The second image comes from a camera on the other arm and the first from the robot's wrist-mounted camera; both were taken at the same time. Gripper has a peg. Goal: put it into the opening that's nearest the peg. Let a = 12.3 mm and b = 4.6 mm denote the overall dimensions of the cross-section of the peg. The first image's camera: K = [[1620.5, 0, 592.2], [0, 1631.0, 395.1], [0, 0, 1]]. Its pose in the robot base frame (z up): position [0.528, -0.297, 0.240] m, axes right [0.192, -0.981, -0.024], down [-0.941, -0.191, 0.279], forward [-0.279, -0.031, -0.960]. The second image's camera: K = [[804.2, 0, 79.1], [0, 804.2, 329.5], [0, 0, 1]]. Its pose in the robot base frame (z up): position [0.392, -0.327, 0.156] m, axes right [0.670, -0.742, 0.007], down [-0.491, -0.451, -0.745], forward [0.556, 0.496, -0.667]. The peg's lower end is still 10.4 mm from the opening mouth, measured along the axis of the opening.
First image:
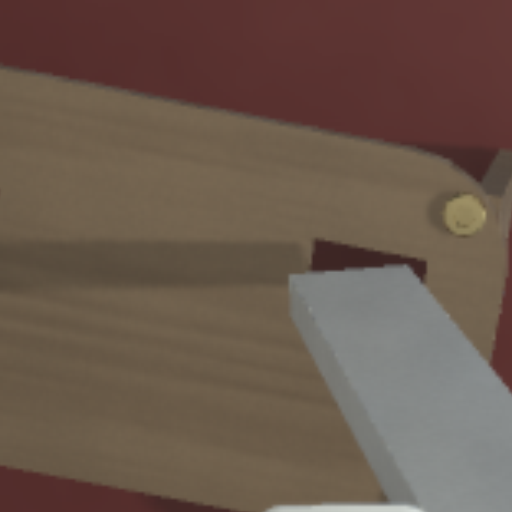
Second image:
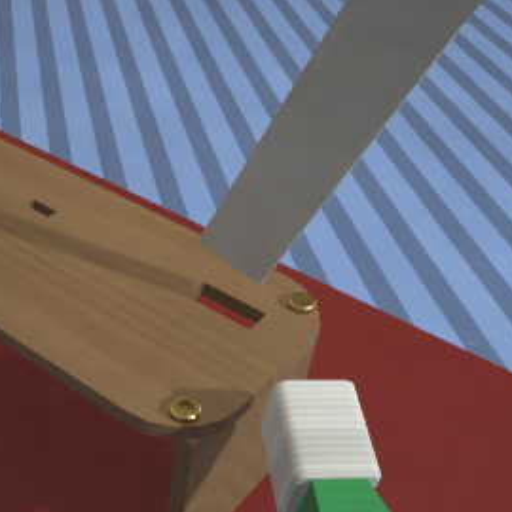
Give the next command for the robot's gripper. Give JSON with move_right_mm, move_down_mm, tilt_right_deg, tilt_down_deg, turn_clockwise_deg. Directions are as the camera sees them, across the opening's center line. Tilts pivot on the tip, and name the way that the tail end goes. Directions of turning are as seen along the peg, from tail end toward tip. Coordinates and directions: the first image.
{"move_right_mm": 0.0, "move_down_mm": 0.2, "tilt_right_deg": -20, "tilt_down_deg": -5, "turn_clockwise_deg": 11}
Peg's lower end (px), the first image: (350, 291)
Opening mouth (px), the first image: (365, 272)
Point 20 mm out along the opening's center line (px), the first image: (333, 315)
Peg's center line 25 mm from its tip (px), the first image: (404, 373)
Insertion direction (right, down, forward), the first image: [0.02, -0.28, 0.96]
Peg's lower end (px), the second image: (234, 255)
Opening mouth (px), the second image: (225, 304)
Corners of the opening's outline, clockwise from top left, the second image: (185, 295), (203, 281), (266, 314), (249, 329)
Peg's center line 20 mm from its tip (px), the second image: (294, 169)
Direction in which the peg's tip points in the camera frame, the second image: [-0.26, 0.52, 0.81]
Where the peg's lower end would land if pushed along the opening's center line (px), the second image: (226, 304)
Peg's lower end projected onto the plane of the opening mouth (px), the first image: (366, 270)
